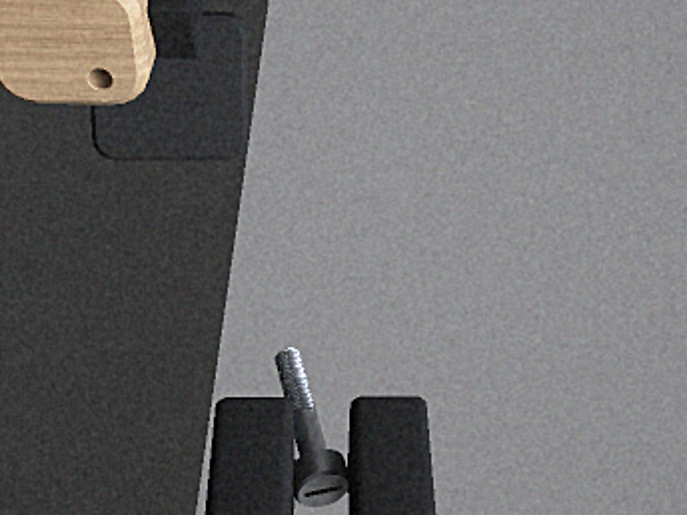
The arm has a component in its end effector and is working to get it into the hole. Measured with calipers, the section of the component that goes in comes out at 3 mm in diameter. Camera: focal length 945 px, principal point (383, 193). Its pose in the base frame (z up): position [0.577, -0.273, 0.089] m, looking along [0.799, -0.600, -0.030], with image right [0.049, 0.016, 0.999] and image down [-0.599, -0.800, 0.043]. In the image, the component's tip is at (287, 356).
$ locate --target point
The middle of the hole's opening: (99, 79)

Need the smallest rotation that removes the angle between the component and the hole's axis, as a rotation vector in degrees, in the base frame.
[0, -13, -1]

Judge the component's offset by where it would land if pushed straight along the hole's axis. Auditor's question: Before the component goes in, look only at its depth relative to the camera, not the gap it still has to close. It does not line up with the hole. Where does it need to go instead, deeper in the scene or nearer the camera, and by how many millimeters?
Deeper in the scene, 13.1 mm

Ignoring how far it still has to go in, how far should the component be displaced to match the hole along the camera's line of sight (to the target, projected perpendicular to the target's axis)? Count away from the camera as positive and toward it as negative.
+13.1 mm

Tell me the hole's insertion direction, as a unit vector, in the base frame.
[1.00, 0.00, -0.10]

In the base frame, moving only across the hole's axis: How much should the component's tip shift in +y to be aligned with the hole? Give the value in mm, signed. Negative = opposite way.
-3.6

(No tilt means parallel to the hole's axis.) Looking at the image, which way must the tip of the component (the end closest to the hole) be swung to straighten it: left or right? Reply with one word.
right

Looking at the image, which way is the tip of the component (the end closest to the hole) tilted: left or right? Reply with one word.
left
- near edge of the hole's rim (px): (101, 69)
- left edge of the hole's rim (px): (88, 76)
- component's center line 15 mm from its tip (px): (316, 464)
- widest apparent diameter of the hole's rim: 24 px
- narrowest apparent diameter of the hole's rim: 19 px
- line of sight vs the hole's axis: 32.6°
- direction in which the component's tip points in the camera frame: [-0.27, -0.60, 0.75]
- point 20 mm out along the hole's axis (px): (75, 144)
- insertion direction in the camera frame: [-0.05, -0.60, 0.80]
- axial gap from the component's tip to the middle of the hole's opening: 69.0 mm
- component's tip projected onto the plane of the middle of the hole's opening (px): (300, 58)
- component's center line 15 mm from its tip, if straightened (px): (282, 467)
